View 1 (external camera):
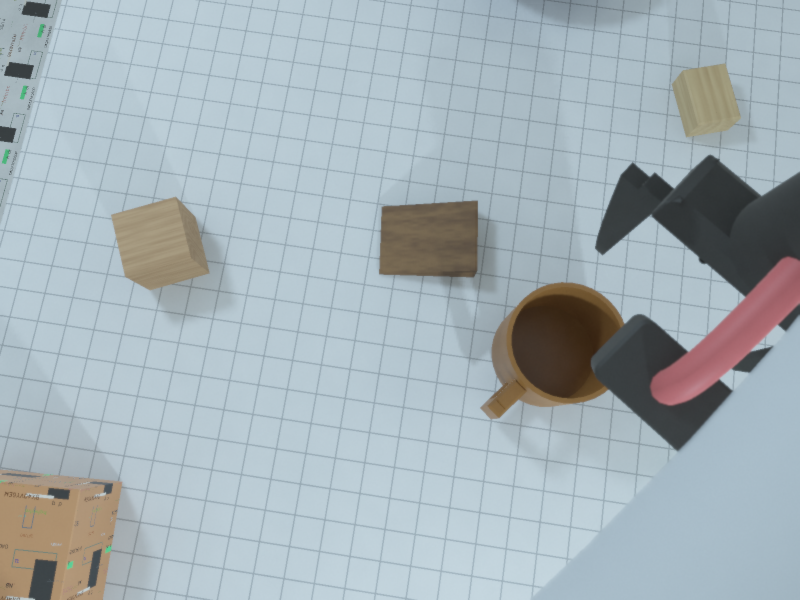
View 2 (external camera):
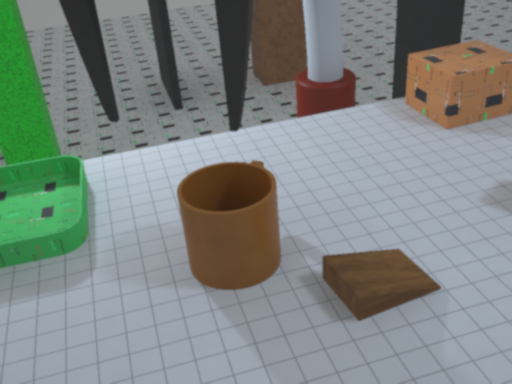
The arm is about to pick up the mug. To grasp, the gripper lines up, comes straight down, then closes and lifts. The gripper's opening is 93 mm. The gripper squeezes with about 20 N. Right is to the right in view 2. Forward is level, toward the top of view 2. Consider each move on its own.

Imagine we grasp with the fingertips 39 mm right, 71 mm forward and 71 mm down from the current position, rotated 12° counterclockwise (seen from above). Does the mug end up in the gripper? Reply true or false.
false

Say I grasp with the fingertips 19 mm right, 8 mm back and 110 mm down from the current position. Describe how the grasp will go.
It slips out as the fingers close.

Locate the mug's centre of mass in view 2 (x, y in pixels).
[234, 226]

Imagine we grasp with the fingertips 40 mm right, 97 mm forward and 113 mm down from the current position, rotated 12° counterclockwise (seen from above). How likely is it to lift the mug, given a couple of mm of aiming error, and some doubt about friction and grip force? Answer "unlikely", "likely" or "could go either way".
could go either way

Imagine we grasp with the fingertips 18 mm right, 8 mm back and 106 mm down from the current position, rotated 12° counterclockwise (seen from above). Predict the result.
It slips out as the fingers close.

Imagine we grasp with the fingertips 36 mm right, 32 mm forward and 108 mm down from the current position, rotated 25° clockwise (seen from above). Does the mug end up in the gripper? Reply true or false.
true

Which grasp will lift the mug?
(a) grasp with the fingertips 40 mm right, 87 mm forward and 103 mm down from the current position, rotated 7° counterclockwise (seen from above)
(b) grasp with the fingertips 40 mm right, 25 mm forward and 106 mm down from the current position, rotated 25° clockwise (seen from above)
(a)

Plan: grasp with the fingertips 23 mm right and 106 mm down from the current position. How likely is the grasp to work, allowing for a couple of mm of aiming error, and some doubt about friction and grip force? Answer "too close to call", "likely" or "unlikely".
unlikely

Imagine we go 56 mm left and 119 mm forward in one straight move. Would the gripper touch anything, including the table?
No

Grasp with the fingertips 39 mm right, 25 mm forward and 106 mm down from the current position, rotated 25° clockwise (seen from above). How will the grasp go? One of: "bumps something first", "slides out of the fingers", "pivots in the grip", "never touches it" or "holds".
bumps something first

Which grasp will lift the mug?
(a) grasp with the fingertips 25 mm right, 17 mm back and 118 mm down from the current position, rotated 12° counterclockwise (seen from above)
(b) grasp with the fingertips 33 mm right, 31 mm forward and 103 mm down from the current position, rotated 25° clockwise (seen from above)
(b)

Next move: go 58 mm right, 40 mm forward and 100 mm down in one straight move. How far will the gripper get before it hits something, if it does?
About 89 mm
